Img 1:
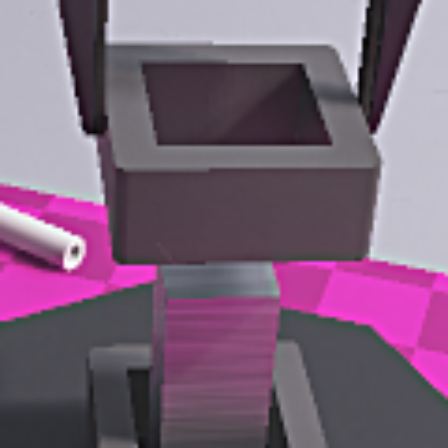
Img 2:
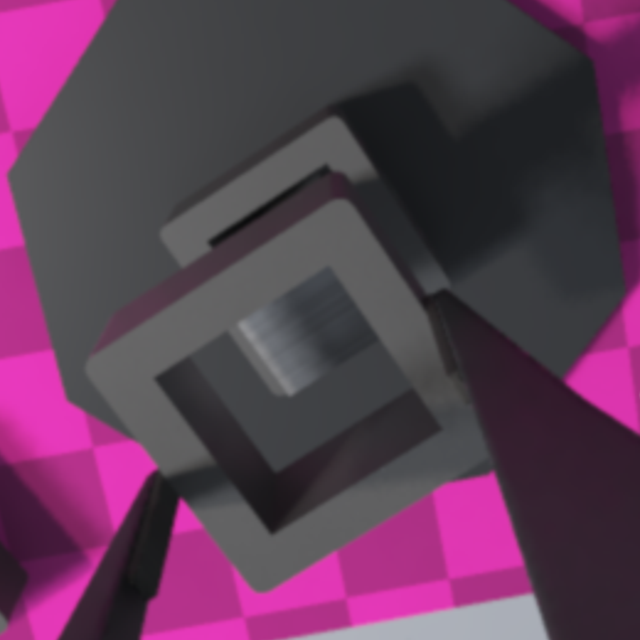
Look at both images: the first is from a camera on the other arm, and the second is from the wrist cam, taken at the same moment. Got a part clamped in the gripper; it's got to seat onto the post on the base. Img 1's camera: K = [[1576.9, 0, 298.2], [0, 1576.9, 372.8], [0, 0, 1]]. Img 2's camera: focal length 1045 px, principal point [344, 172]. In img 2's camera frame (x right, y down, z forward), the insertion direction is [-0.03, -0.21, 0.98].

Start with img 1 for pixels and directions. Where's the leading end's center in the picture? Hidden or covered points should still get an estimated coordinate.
[227, 194]

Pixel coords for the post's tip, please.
[217, 265]

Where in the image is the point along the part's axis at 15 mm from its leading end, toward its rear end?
[231, 129]

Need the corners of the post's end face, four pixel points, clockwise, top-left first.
[155, 235], [263, 233], [280, 296], [167, 298]

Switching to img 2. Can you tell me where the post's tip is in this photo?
[305, 318]

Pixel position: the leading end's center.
[300, 354]

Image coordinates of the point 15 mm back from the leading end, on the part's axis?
[299, 389]

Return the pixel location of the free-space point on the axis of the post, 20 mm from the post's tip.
[305, 358]

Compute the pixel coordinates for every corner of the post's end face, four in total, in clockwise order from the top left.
[222, 303], [322, 238], [388, 333], [289, 396]

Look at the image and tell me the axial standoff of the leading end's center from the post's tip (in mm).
17.0

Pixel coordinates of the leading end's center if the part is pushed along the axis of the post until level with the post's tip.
[301, 321]

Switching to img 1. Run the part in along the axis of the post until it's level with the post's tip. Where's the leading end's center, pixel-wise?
[221, 265]

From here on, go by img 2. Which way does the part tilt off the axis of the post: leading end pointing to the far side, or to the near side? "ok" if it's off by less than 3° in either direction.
ok

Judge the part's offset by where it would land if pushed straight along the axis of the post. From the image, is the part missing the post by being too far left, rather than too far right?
Yes

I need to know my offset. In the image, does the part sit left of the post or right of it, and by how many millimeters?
Left of it, 0.9 mm

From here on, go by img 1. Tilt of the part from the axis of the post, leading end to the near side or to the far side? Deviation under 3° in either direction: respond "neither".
neither

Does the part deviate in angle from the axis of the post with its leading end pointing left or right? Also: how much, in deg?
0°
